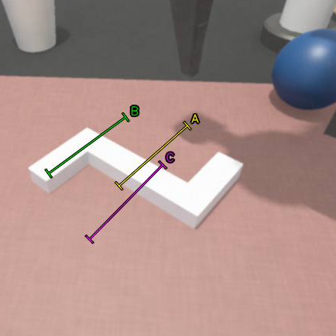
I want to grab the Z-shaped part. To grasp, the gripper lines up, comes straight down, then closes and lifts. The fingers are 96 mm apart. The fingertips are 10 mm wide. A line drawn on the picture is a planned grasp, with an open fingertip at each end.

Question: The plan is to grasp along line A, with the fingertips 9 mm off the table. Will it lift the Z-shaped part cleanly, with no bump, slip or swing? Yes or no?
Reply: Yes
